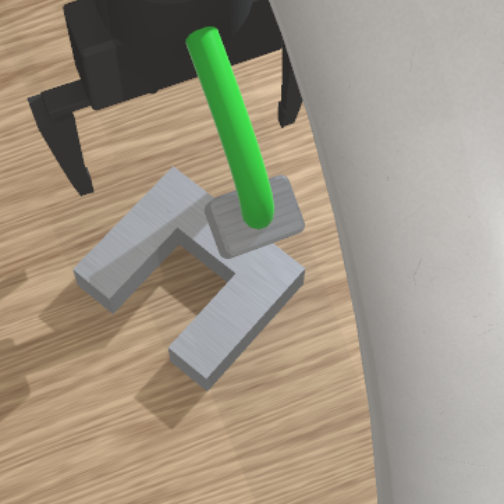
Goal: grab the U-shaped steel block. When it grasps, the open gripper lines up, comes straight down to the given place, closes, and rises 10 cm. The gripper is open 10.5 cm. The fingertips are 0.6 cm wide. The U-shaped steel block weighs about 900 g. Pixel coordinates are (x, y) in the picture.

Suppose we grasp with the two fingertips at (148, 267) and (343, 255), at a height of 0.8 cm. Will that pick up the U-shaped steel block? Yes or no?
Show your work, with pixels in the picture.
Way in: a finger hits the U-shaped steel block at (144, 261).
Answer: No
